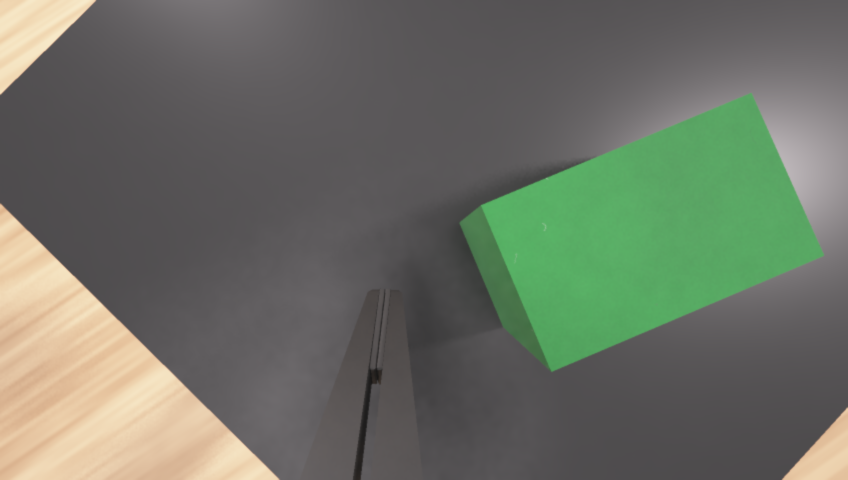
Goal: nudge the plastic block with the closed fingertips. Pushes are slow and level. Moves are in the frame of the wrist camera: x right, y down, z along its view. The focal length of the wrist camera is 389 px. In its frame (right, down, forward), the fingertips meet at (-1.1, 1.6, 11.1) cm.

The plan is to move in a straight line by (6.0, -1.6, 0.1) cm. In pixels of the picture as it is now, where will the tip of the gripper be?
(593, 241)

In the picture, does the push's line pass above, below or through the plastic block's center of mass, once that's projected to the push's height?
Through it

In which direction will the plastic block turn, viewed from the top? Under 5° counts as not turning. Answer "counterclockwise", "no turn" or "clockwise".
no turn
